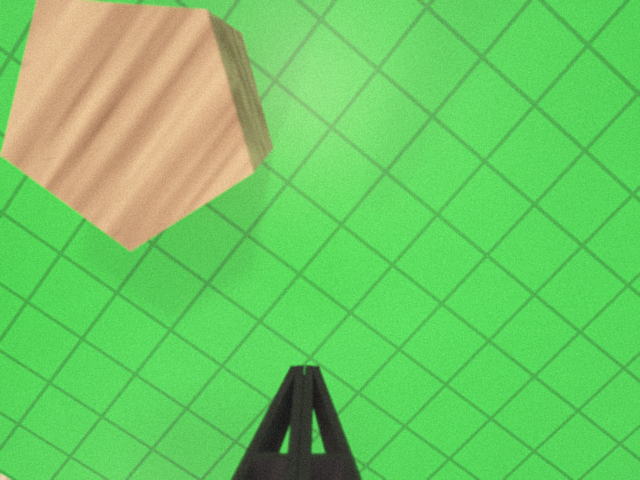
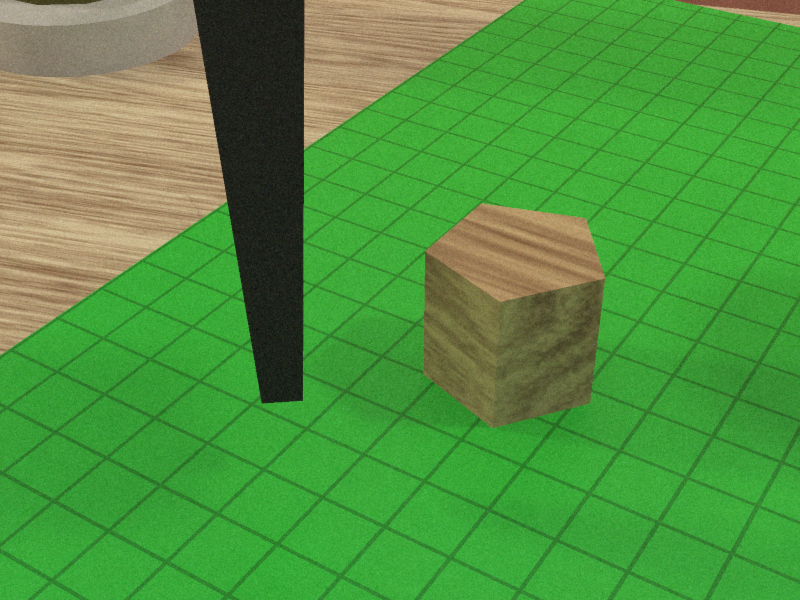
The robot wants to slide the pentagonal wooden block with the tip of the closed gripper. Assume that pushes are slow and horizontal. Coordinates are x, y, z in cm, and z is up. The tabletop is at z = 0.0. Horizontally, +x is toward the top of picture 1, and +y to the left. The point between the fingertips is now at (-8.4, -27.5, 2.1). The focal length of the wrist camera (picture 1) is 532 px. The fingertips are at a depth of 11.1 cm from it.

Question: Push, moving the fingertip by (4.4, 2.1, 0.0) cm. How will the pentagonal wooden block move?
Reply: It slides along with almost no turn.

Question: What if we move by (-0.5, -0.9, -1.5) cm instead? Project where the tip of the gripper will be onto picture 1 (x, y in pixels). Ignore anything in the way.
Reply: (344, 369)

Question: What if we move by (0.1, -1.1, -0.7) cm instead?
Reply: (356, 362)

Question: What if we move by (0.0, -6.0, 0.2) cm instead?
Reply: (597, 390)
